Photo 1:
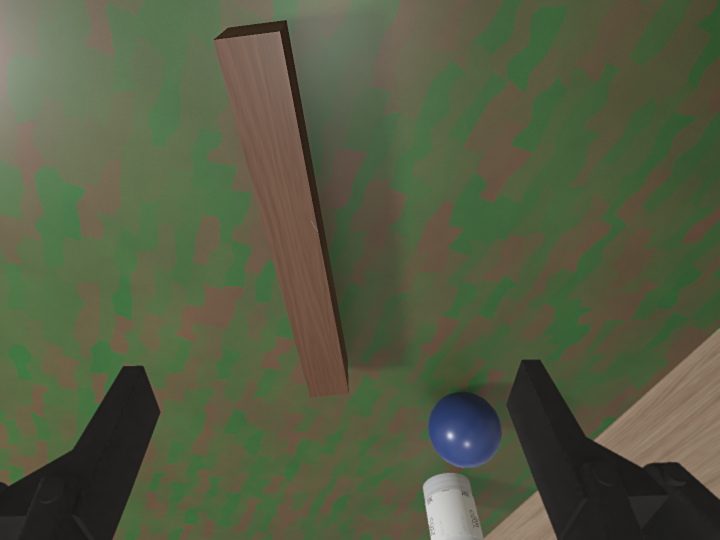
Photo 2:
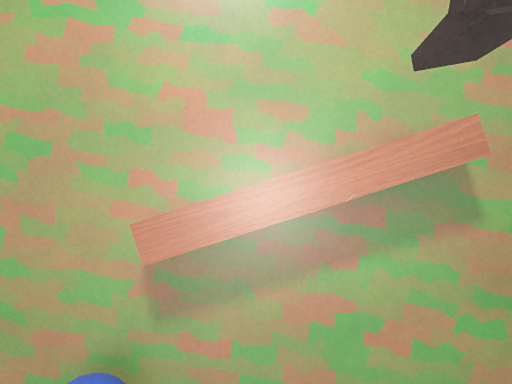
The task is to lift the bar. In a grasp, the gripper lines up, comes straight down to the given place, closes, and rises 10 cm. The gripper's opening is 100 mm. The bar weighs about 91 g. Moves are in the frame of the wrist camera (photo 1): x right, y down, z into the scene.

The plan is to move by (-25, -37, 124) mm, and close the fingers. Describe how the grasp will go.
It's held firmly, and lifts cleanly.

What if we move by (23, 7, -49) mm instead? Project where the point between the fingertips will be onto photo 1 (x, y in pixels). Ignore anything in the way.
(456, 498)

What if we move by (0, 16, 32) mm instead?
(341, 408)
